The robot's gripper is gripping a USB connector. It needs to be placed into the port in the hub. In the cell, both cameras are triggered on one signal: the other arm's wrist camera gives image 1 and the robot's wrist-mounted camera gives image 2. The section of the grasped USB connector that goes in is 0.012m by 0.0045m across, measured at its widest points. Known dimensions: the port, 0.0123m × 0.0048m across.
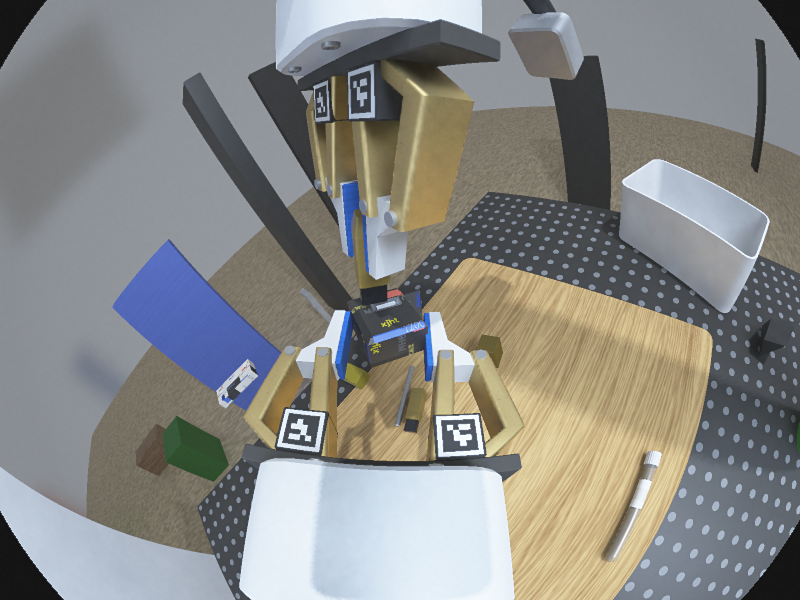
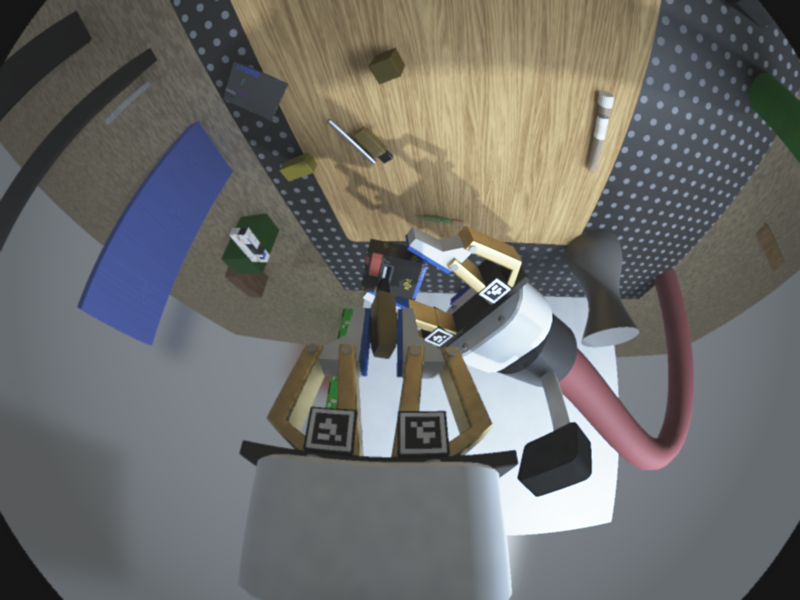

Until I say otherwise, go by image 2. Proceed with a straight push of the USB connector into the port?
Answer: No. Tilt the USB connector's tail end 6.1° left, pivoting on its tip. Twist it 7.1° counterclockwise, as seen from its tail end. Shift the USB connector 0.001 m right and 0.006 m to the near side. Then guide it straight in.

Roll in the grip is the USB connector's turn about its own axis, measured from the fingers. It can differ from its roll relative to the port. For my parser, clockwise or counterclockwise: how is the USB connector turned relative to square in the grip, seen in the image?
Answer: clockwise

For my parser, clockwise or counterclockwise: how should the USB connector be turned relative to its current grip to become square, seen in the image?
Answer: counterclockwise
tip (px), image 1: (374, 300)
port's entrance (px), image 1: (386, 303)
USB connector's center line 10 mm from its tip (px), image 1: (373, 283)
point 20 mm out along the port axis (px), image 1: (383, 267)
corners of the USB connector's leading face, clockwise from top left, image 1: (360, 300), (385, 295), (387, 301), (362, 306)
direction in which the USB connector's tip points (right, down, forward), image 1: [-0.02, 0.77, 0.63]
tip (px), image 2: (382, 285)
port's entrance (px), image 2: (385, 274)
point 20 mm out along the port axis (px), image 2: (382, 299)
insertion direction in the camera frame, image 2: [0.03, -0.66, 0.75]
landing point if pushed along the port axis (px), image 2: (382, 282)
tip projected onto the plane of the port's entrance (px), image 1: (374, 306)
